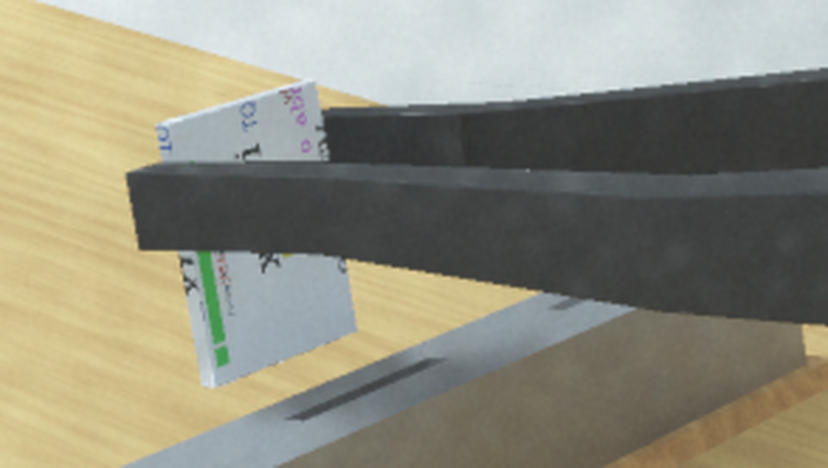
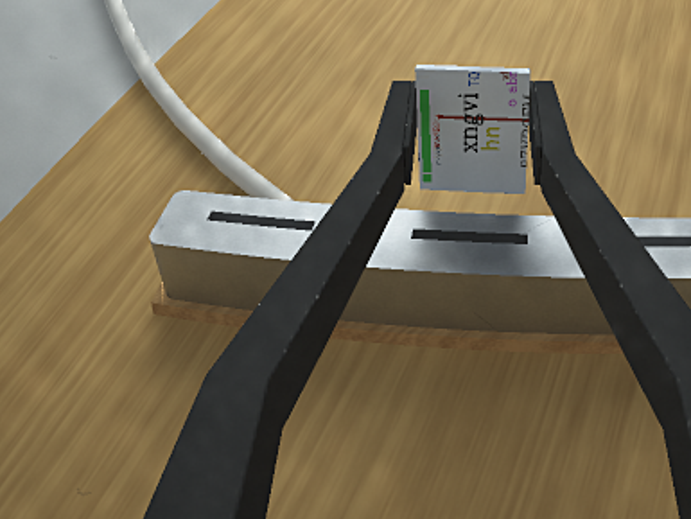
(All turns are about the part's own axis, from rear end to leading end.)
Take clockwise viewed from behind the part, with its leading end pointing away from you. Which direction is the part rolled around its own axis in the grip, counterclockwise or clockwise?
Clockwise

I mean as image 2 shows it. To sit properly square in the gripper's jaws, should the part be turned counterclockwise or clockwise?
Counterclockwise

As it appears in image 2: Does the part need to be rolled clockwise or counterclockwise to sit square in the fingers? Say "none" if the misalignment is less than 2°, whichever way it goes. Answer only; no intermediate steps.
Counterclockwise
